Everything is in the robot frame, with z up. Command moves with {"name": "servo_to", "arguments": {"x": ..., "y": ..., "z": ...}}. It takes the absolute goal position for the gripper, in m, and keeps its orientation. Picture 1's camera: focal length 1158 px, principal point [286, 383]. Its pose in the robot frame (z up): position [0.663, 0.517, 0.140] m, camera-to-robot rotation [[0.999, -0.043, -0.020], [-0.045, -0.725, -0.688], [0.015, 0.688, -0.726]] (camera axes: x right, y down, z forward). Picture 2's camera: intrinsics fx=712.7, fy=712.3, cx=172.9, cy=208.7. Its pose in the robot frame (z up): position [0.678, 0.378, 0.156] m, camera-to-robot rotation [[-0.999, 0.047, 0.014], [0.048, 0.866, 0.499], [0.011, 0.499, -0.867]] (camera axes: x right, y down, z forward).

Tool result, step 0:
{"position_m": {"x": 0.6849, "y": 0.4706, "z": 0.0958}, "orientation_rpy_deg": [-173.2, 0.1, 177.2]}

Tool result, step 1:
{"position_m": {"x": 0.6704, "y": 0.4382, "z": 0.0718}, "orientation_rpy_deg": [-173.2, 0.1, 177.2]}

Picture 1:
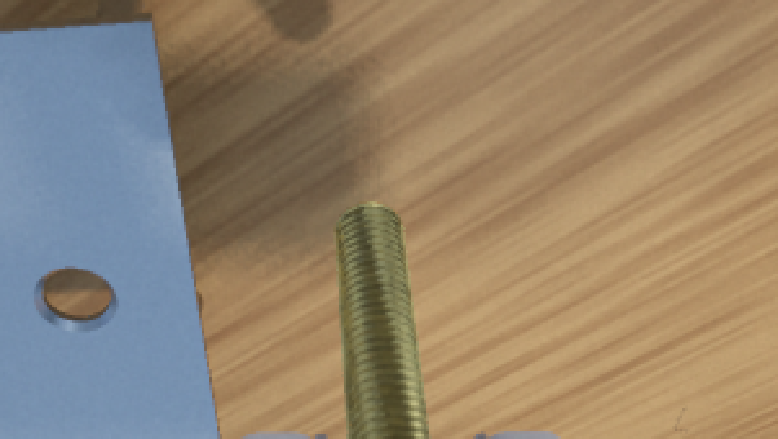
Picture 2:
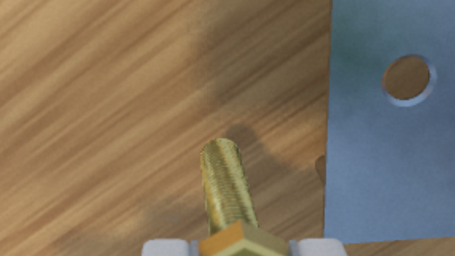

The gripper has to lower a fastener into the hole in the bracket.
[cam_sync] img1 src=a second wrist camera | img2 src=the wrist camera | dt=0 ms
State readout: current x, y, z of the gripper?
{"x": 0.6704, "y": 0.4382, "z": 0.0718}
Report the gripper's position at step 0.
{"x": 0.6849, "y": 0.4706, "z": 0.0958}
